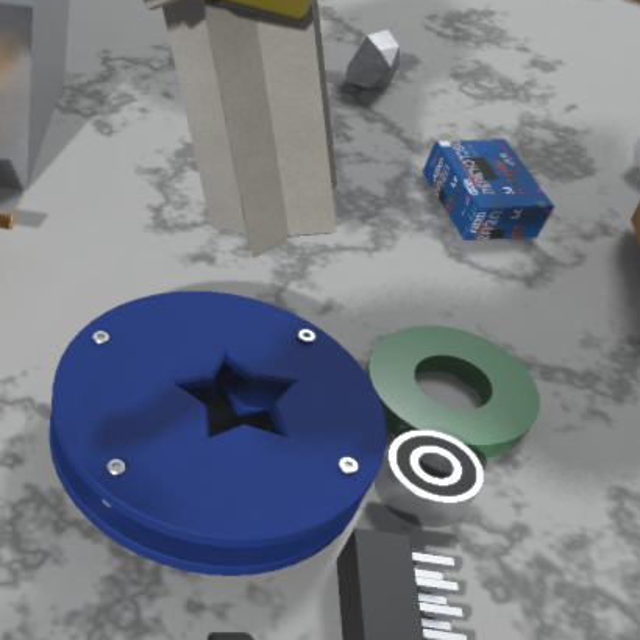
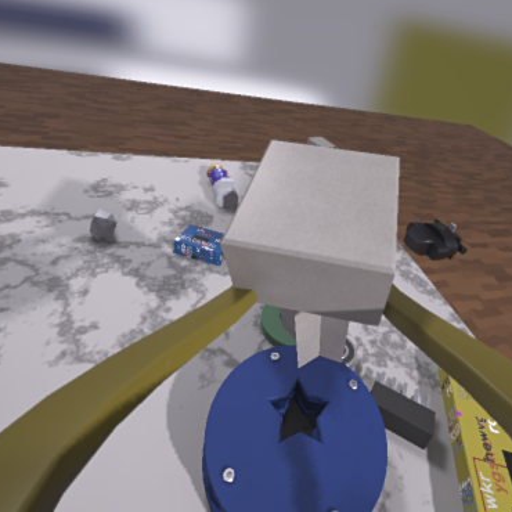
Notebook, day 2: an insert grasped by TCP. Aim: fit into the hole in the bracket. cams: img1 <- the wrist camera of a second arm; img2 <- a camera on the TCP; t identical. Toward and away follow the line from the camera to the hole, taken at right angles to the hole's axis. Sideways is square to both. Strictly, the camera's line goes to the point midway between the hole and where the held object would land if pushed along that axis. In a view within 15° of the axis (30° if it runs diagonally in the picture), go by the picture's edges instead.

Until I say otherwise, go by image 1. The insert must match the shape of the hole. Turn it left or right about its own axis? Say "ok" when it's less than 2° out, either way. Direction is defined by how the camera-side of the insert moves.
Left
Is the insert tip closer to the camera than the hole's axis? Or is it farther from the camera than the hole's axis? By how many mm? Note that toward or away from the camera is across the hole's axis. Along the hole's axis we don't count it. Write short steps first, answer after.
Image 1: leading end at [279, 220], hole at [238, 396]
Image 2: leading end at [316, 336], hole at [300, 410]
Let g be the gap along the axis, d the offset away from image 1's camera, and s the offset to the right in image 1
s ≈ -3.3 mm
In image 1 it looks 44.9 mm out along the axis: 0.69 g + 0.72 d + 0.01 s = 44.9
In image 2 it looks -2.8 mm across the axis (right is positive): -0.94 d + 0.34 s = -2.8
Solving: g = 63.3 mm, d = 1.8 mm
So: 1.8 mm farther
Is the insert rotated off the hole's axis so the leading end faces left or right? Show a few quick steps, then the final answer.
Leading end at [279, 220]
30 mm back along its center line: [262, 111]
If it were straight, that would be at [312, 111]
The difference has a component of 48.2 px left
At about 4.51 px/mm, that's 48.2 / 4.51 = 10.7 mm
Its rear end leans asin(10.7 / 30) = 21° that way, so its leading end points right
So: Right
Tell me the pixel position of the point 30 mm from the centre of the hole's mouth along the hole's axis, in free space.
[261, 323]
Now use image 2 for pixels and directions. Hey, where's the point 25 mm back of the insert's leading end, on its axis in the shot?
[317, 312]
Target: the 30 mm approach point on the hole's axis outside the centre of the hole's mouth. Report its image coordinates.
[310, 376]
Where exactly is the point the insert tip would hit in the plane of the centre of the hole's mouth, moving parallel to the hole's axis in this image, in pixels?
[293, 413]
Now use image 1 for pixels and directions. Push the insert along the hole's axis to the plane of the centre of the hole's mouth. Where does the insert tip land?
[228, 388]
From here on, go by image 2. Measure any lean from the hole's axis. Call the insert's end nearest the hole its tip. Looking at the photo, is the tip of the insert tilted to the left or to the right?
To the right.
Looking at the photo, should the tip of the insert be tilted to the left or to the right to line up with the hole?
To the left.
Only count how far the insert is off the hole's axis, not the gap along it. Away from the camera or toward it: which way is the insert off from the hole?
toward
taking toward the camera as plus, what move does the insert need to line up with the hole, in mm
-2.5 mm
